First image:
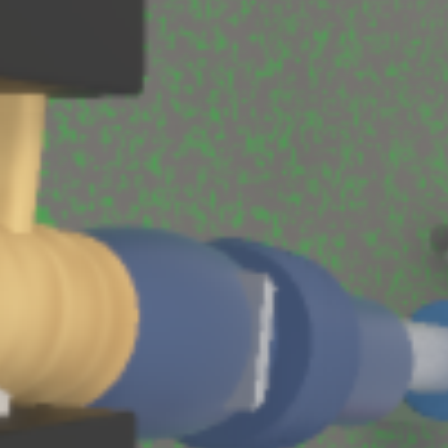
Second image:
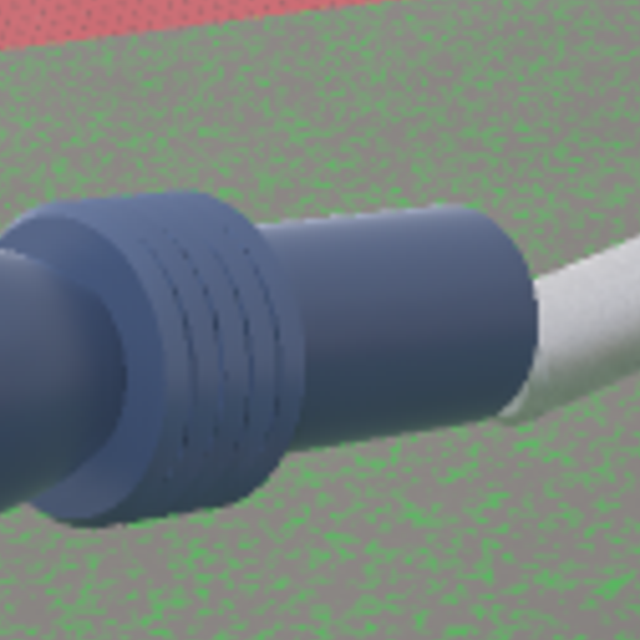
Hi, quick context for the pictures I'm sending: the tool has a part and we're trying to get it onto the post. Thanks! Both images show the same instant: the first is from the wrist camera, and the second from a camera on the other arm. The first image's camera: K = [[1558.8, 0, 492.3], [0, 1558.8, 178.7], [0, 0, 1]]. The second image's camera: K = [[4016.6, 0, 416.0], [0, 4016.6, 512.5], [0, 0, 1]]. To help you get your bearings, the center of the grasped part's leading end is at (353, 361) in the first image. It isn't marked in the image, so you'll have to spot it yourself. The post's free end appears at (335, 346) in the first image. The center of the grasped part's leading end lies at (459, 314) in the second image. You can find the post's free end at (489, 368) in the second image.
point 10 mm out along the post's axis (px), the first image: (287, 340)
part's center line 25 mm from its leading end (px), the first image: (263, 349)
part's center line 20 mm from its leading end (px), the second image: (241, 343)
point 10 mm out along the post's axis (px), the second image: (388, 412)
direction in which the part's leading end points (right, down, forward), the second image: [0.68, -0.12, 0.73]
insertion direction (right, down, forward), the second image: [0.66, -0.31, 0.68]
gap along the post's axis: 0.41 cm
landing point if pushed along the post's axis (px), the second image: (500, 297)
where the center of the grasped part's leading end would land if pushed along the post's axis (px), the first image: (372, 363)

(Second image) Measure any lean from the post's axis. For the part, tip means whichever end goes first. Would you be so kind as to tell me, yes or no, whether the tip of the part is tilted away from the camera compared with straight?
Yes

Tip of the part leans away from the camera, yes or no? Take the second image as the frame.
Yes

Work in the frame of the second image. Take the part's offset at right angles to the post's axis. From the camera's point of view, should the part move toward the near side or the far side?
Toward the far side.

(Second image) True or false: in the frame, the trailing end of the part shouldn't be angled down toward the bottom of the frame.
False

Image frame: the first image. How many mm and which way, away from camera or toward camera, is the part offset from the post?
5.1 mm toward the camera.
